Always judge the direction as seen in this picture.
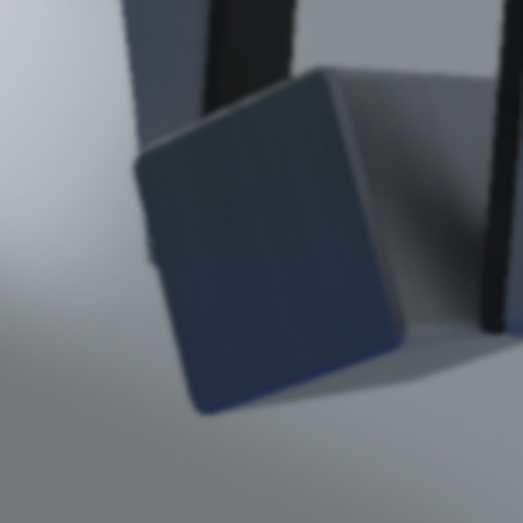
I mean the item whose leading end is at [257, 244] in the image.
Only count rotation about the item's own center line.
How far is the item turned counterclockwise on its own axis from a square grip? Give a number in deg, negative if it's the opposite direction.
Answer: +23.9
